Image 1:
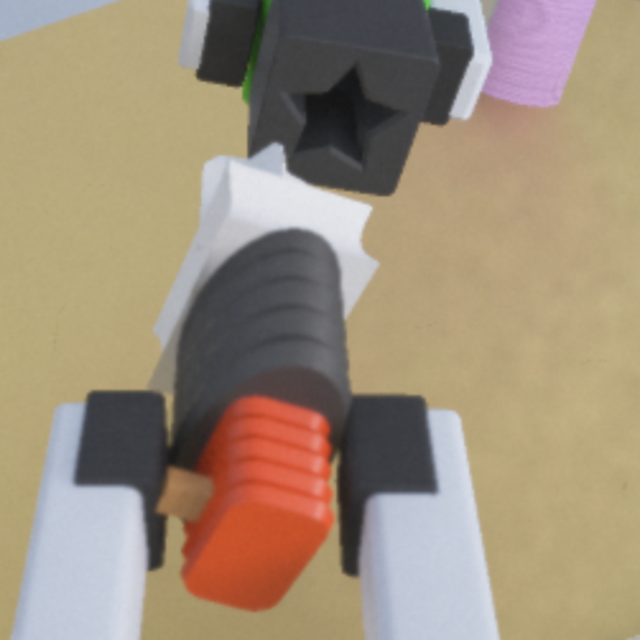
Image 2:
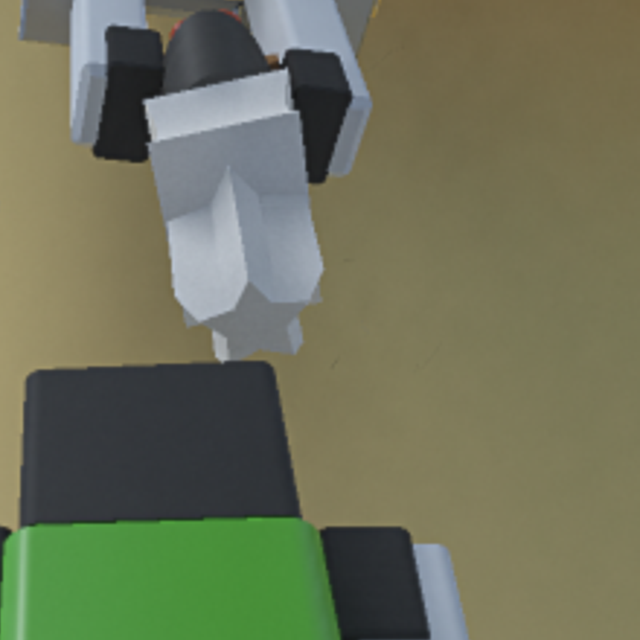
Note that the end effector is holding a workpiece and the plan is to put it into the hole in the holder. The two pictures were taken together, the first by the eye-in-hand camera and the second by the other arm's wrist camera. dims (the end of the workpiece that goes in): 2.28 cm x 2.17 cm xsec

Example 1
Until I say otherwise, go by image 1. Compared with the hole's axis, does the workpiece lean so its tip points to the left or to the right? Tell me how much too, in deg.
0°
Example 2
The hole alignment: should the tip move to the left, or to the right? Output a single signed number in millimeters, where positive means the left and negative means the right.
-16.3
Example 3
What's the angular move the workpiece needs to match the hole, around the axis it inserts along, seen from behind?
10 degrees counterclockwise
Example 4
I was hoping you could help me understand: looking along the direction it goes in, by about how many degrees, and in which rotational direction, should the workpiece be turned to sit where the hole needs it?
10° counterclockwise
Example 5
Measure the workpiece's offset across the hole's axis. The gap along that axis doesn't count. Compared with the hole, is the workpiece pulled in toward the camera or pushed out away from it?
Pulled in
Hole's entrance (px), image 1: (339, 121)
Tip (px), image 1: (256, 180)
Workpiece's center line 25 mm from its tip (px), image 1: (256, 265)
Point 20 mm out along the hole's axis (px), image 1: (344, 178)
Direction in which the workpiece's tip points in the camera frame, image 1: [0.08, -0.67, 0.74]
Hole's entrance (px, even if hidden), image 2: (149, 458)
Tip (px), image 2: (255, 325)
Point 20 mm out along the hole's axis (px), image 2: (144, 367)
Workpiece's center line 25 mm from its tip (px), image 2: (239, 233)
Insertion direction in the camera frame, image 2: [-0.03, 0.69, -0.73]
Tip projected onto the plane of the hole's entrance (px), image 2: (276, 446)
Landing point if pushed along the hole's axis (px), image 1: (257, 102)
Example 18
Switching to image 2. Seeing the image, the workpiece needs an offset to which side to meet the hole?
The left
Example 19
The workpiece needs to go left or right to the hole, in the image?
Left
